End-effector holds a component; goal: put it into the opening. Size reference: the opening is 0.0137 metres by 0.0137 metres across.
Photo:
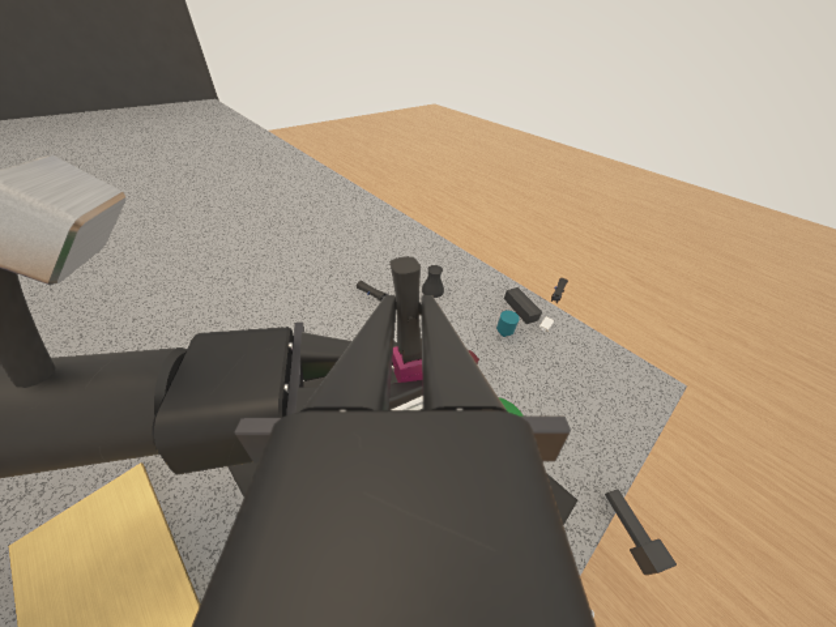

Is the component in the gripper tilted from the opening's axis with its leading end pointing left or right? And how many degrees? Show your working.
Leading end at (410, 354)
50 mm back along its center line: (406, 283)
If it were straight, that would be at (406, 283)
The difference has a component of 0.2 px left
At about 2.02 px/mm, that's 0.2 / 2.02 = 0.1 mm
Its rear end leans asin(0.1 / 50) = 0° that way
So: 0 degrees
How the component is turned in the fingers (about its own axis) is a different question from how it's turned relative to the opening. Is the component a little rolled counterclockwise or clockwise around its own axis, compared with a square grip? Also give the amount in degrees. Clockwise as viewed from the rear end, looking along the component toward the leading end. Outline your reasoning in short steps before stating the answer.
Across its leading end, its midline runs from (401, 356) to (419, 351)
Square in the fingers, that would run from (400, 354) to (420, 353)
So it's rolled about 19° counterclockwise
So: counterclockwise, 19 degrees
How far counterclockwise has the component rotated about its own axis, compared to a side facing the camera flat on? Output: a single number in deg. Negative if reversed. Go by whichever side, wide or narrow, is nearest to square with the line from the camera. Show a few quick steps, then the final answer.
Across its leading end, its midline runs from (401, 356) to (419, 351)
Square to the camera, that would run from (400, 354) to (420, 353)
So it's rolled about 16° counterclockwise
So: 16
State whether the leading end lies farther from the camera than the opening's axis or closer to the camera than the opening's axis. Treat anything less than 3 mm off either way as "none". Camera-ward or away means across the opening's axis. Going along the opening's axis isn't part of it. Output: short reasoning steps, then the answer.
Leading end at (410, 354), opening at (410, 354)
Gap along the axis ≈ 11.6 mm
Pushed straight in, it lands at (411, 367)
Its miss has a component of 13.2 px closer to the camera
Scale that way ≈ 1.17 px/mm
Offset = 13.2 / 1.17 = 11.3 mm
So: closer
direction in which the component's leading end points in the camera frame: [0.03, 0.78, 0.62]
